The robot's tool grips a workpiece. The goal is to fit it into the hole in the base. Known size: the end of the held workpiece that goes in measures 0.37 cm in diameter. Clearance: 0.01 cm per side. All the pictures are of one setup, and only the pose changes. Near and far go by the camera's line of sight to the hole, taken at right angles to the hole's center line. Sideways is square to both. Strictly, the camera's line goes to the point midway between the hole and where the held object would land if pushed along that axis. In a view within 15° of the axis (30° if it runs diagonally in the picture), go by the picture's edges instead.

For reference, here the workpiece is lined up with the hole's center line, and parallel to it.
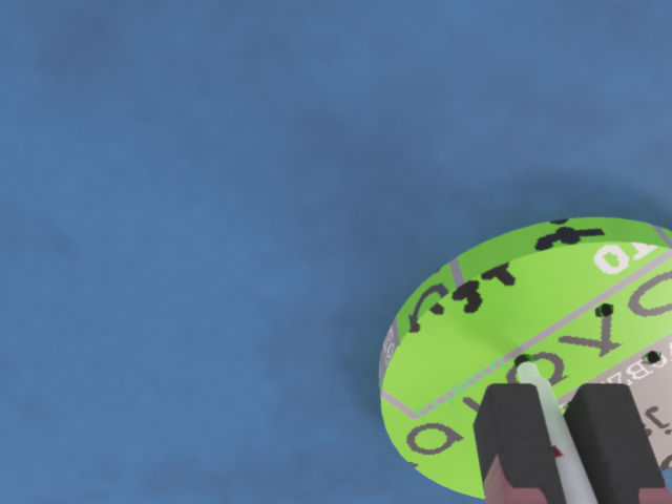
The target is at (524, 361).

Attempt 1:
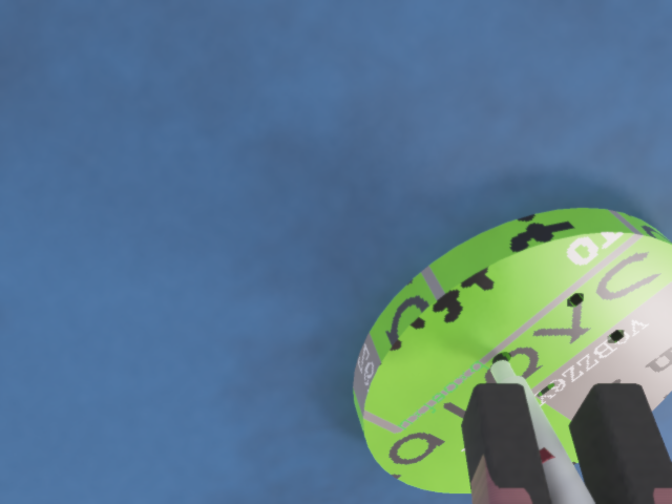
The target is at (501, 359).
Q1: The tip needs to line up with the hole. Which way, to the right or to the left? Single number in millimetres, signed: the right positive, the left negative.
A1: +1
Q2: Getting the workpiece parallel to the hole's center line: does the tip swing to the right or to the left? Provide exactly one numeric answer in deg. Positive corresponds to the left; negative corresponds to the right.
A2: +2.6
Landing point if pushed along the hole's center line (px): (496, 361)

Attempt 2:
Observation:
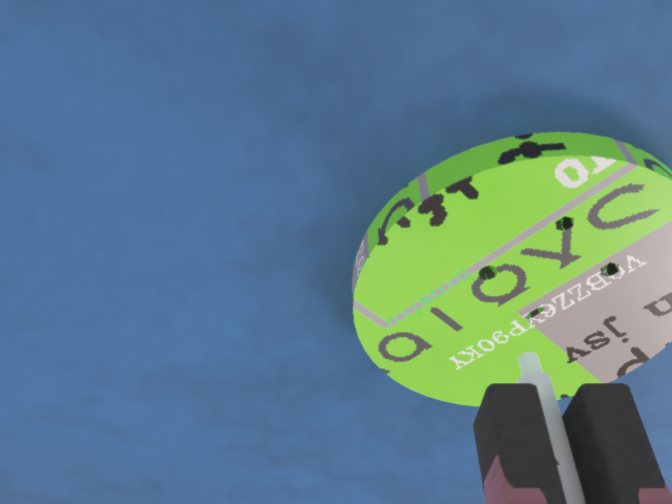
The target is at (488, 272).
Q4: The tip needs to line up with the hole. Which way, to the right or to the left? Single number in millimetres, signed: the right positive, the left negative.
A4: -3
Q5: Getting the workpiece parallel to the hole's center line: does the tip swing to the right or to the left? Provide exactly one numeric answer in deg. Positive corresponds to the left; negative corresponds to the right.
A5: +2.1
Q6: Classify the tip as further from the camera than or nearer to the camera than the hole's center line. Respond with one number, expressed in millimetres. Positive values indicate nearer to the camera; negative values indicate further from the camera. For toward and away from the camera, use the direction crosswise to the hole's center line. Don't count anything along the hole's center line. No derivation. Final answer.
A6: -8
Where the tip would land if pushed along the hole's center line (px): (508, 294)

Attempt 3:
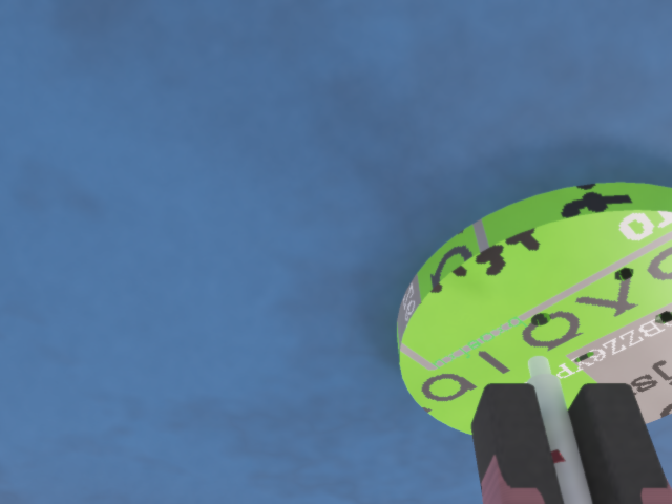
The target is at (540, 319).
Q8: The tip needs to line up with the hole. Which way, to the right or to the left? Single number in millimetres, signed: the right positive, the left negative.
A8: +3
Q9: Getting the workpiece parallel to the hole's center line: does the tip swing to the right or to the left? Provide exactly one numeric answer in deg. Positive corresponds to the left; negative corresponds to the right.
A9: +2.9
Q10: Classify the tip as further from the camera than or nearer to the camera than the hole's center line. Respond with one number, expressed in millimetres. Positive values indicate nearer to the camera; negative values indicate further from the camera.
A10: -1
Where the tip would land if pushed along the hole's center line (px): (526, 325)

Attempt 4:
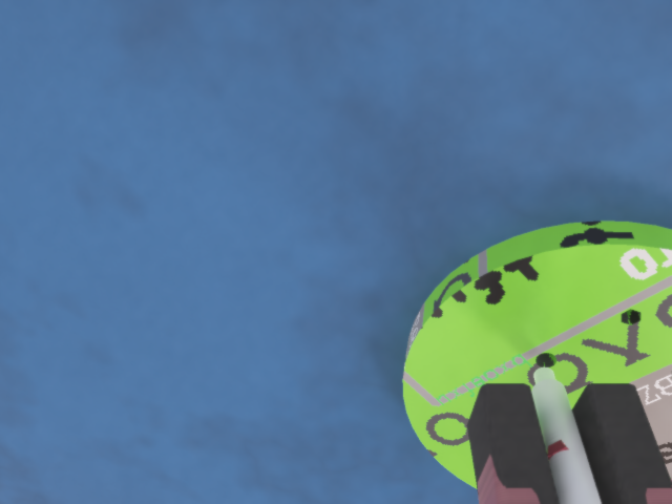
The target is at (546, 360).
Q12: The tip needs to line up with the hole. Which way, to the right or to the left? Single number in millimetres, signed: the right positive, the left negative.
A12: +1
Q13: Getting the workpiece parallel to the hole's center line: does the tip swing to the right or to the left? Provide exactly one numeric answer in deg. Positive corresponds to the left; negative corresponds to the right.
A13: -4.7
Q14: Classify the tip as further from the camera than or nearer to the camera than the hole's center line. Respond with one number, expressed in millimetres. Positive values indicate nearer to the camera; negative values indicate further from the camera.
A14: -1
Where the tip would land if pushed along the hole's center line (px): (542, 363)

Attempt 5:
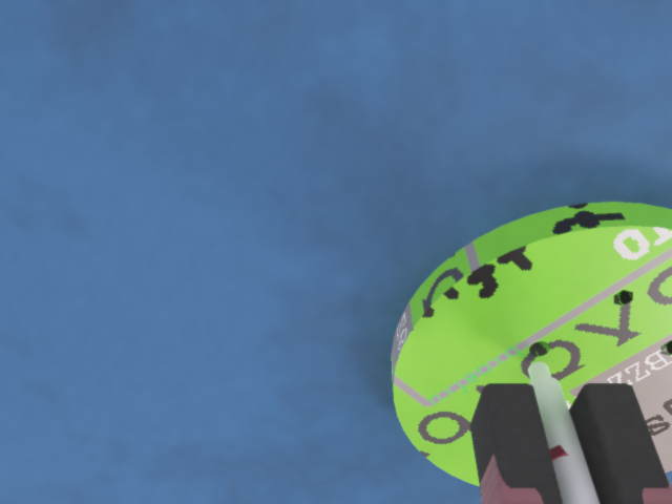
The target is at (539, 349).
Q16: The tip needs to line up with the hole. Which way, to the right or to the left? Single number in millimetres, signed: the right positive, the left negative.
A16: +1
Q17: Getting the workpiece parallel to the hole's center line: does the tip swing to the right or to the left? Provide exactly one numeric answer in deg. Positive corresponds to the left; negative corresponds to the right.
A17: +2.0
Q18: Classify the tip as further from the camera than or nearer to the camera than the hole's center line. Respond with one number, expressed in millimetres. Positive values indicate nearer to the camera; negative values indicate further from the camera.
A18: -3
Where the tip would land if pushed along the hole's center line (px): (535, 361)

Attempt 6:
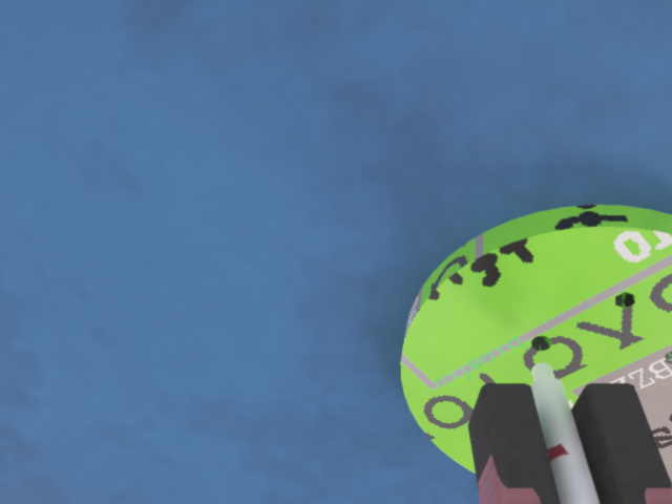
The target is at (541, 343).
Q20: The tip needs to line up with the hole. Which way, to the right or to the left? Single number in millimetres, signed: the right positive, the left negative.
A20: +1
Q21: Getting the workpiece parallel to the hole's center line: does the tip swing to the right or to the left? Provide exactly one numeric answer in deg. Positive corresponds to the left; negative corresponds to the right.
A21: -6.0
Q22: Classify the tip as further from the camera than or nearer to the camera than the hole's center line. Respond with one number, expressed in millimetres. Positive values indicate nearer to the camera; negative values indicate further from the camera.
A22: -2
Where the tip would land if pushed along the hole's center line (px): (539, 349)

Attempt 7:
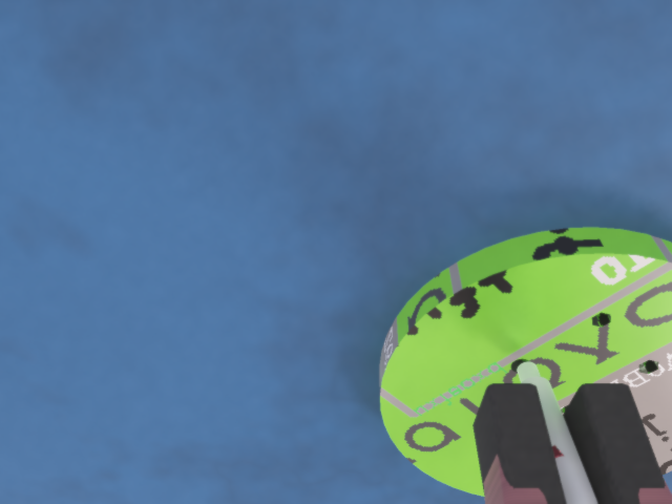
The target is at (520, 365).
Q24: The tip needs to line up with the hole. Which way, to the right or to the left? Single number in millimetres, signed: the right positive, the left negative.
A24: -1
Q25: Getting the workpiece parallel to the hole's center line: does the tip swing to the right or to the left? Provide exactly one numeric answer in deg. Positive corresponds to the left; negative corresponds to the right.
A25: -3.1
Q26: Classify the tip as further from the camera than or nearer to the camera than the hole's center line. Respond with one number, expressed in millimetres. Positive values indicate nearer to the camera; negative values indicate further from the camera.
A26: +2
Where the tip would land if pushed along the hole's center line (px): (523, 358)
